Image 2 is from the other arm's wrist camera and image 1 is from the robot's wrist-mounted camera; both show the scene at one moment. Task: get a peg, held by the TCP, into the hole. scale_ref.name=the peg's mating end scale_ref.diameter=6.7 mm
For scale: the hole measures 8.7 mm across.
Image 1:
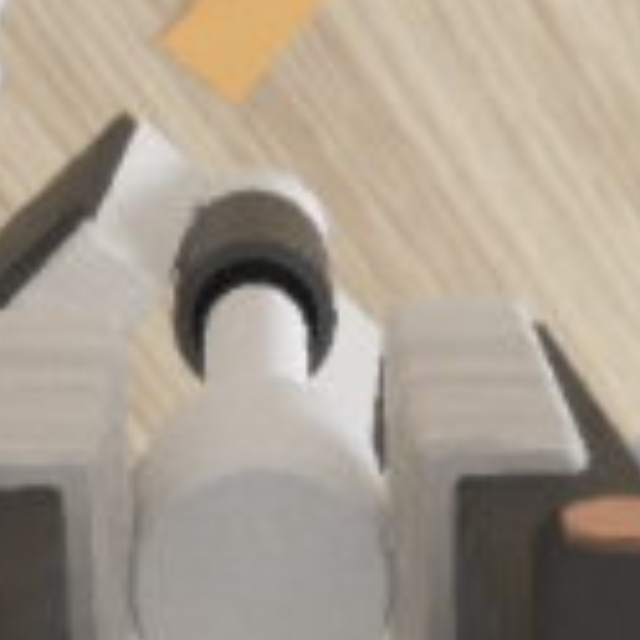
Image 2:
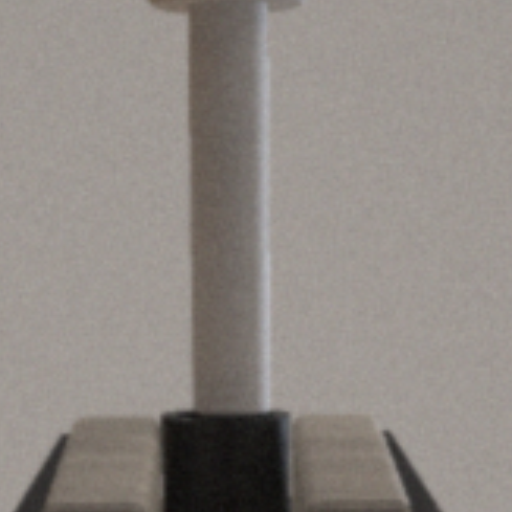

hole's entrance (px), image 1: [254, 320]
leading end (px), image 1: [254, 332]
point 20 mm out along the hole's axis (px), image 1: [256, 403]
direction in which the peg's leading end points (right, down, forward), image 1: [-0.01, -0.23, 0.97]
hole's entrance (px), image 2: [225, 414]
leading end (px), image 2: [231, 413]
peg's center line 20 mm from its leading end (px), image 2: [229, 178]
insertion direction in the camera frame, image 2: [0.01, 0.99, 0.10]
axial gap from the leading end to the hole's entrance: 0.2 mm
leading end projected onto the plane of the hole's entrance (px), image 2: [231, 414]
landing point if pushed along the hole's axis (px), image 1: [254, 331]
